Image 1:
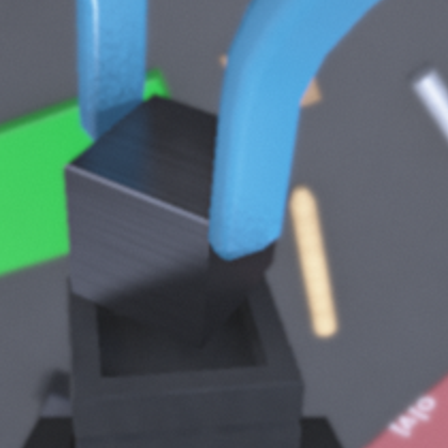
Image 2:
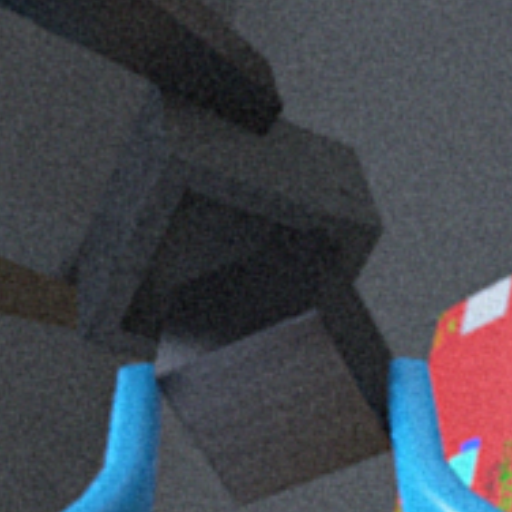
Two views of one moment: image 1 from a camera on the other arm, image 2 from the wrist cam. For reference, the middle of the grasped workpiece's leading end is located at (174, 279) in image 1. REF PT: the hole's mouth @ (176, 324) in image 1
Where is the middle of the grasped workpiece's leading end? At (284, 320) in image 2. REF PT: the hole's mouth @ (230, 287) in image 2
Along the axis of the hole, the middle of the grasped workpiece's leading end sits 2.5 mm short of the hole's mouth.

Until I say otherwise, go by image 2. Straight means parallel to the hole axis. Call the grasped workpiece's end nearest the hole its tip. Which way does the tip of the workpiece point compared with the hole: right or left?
Right
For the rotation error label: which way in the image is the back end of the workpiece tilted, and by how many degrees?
Left, 9°
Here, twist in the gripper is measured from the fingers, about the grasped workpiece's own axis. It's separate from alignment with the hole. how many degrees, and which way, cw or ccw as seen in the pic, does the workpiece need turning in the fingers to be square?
26° cw
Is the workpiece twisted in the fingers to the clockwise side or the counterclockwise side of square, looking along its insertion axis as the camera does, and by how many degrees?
the counterclockwise side, 26 degrees
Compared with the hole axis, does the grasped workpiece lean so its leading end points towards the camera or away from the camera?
away
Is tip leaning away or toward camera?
away
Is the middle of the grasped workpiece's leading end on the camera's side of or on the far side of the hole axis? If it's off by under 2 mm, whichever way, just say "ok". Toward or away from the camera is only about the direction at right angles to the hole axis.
far side
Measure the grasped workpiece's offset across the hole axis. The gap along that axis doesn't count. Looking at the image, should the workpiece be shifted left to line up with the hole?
Yes
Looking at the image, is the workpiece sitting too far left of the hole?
No
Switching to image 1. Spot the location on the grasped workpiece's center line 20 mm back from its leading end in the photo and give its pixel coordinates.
(179, 153)
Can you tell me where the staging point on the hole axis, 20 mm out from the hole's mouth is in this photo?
(174, 184)
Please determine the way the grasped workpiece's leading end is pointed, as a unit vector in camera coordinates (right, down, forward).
[-0.04, 0.66, 0.75]
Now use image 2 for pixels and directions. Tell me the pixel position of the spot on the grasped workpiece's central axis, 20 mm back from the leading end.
(276, 413)
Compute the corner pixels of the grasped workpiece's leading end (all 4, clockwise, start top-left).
(172, 286), (321, 222), (392, 353), (249, 409)
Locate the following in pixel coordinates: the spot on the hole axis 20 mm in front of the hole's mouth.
(246, 384)
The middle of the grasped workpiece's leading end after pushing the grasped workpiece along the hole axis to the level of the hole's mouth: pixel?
(281, 309)
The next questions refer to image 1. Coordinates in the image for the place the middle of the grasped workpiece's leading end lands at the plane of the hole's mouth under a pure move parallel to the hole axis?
(174, 294)
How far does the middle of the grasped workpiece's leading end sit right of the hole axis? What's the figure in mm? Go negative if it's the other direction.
-0.2
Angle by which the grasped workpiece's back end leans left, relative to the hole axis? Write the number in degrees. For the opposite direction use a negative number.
-2
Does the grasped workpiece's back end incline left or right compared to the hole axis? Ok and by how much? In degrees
right, 2 degrees
